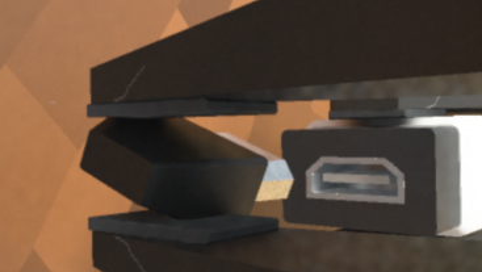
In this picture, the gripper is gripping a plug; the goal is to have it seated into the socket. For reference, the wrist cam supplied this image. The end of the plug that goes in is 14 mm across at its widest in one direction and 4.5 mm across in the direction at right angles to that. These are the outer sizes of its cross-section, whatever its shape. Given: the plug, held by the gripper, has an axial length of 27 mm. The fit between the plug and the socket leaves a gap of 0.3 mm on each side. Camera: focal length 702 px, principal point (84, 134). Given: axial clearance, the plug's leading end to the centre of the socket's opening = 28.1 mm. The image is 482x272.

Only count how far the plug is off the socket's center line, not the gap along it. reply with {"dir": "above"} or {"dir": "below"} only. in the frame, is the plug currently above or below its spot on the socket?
{"dir": "above"}
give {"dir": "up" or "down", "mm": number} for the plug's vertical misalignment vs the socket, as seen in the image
{"dir": "up", "mm": 4.6}
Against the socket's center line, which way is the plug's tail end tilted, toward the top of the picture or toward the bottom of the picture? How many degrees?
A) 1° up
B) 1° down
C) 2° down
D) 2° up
D
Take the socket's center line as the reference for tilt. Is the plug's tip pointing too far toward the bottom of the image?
Yes
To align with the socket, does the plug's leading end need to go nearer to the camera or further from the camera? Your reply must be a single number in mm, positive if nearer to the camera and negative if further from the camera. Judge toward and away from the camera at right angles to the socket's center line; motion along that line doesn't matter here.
0.4
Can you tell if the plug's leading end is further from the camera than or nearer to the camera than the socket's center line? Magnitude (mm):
0.4 mm further
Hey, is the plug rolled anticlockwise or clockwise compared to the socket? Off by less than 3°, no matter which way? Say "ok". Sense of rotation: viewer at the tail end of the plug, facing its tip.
Clockwise
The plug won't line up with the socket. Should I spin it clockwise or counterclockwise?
Spin it 22° counterclockwise.
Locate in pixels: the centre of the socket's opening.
(352, 179)
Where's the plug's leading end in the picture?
(250, 161)
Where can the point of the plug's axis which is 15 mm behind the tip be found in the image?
(182, 163)
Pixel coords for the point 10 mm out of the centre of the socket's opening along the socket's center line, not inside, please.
(323, 183)
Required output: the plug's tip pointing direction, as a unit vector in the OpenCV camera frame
[0.72, 0.01, 0.69]
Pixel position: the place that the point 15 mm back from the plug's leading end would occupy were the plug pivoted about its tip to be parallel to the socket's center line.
(182, 168)
